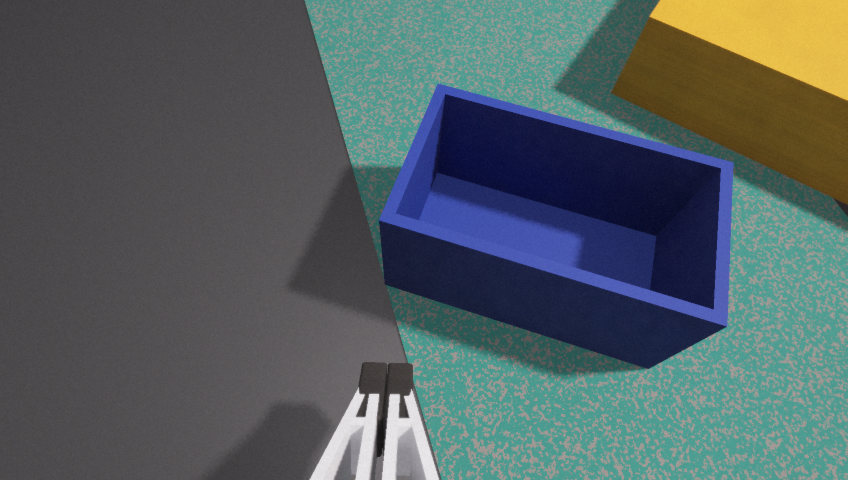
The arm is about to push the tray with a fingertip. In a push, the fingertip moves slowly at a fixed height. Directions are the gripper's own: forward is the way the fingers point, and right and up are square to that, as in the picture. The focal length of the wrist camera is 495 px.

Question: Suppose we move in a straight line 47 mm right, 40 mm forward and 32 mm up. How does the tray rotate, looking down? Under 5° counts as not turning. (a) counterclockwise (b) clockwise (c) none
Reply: c

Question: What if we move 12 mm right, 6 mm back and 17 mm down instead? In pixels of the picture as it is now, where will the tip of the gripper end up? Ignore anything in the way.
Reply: (429, 442)

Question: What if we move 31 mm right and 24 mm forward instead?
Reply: (485, 336)
